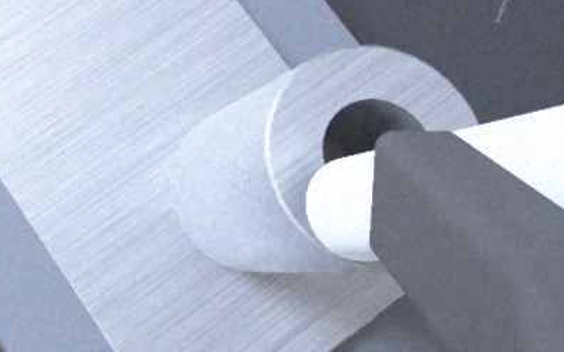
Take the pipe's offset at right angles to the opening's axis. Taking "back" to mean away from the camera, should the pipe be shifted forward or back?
back
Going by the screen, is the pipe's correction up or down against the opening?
The correction is up on the screen.
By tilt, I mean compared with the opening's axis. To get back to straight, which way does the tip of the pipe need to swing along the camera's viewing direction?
Away from the camera
